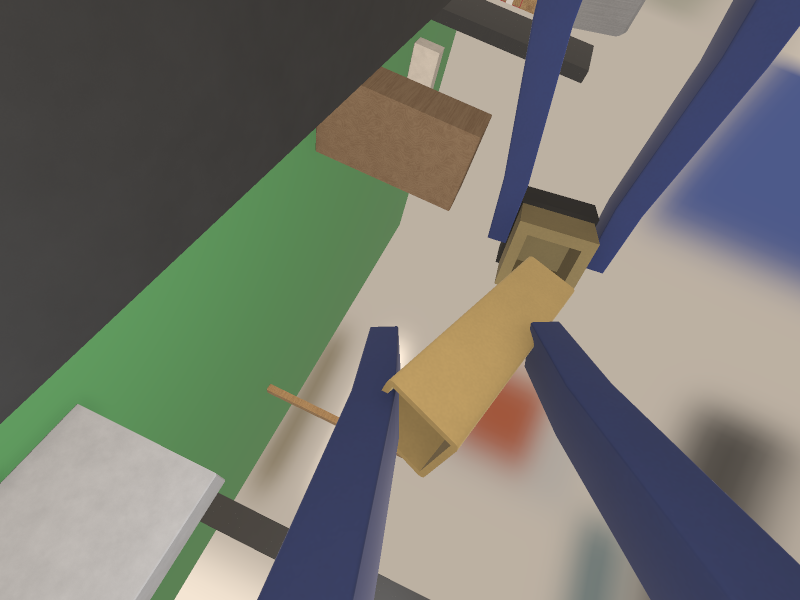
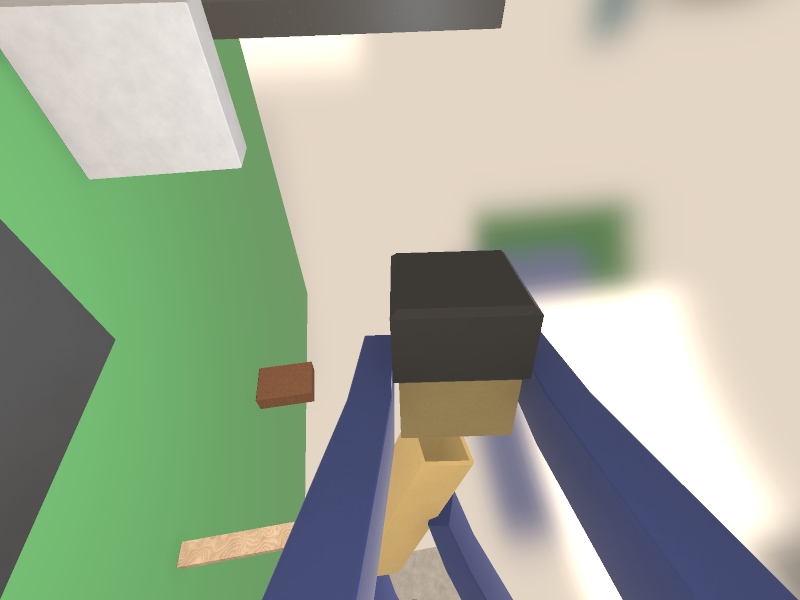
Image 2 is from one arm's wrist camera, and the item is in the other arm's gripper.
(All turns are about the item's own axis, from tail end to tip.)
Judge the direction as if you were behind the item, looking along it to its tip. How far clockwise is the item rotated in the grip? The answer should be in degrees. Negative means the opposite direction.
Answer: 29
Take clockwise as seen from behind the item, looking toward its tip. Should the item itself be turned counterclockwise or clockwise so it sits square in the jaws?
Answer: Counterclockwise
